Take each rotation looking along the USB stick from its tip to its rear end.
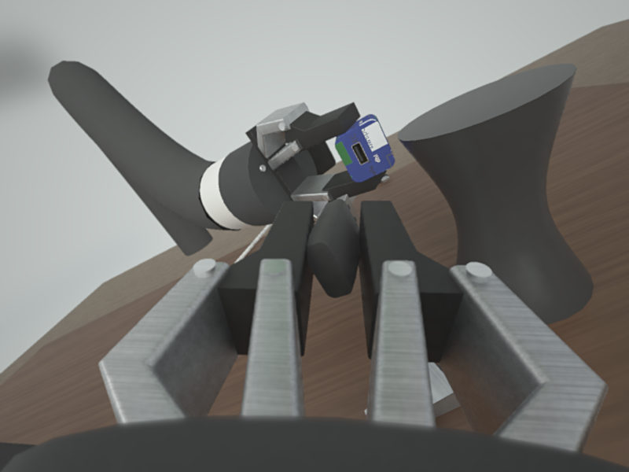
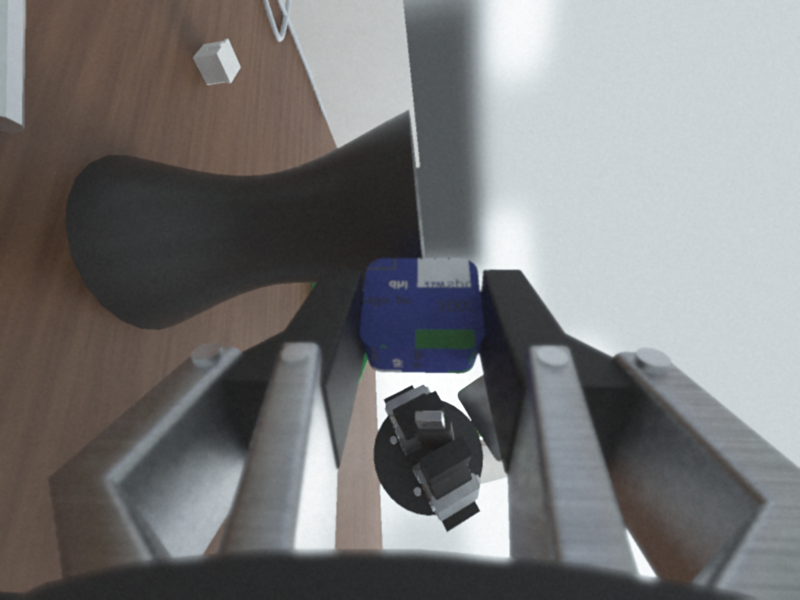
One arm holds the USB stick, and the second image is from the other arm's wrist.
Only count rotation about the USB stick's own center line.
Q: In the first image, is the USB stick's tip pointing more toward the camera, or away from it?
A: Away
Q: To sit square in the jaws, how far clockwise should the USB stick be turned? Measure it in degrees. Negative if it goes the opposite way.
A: -28
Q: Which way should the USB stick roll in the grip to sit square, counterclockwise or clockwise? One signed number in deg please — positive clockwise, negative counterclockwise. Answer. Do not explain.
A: -28
